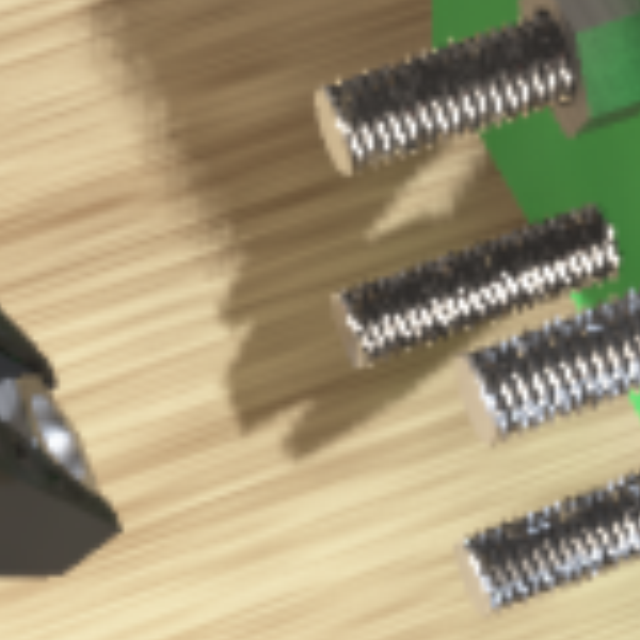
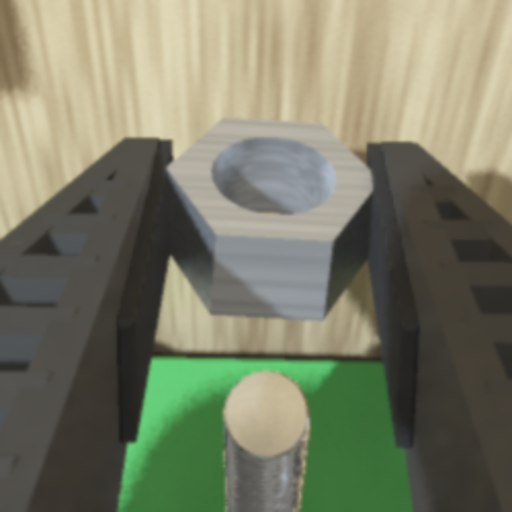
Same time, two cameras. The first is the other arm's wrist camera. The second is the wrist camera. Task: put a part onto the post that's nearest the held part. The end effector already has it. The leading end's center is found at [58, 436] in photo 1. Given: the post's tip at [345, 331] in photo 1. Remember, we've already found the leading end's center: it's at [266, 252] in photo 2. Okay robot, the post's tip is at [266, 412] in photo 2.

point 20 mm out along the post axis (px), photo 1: [214, 377]
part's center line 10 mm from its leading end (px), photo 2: [273, 175]
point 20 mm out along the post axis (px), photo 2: [269, 348]
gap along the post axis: 44 mm
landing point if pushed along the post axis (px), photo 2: [261, 412]
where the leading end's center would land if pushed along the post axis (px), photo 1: [347, 335]
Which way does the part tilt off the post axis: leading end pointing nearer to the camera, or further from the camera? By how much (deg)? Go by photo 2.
nearer, 21°
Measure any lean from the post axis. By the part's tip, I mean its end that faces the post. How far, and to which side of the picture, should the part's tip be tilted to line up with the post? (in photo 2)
3° to the right
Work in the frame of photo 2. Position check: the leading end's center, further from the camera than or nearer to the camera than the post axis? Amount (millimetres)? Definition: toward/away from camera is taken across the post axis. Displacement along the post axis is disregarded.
0 mm
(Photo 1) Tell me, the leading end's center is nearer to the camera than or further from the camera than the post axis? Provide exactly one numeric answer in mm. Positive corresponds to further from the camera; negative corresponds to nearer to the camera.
0
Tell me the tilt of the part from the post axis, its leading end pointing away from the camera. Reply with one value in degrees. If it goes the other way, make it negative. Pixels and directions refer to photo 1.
-19
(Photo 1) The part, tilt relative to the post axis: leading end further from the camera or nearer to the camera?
nearer
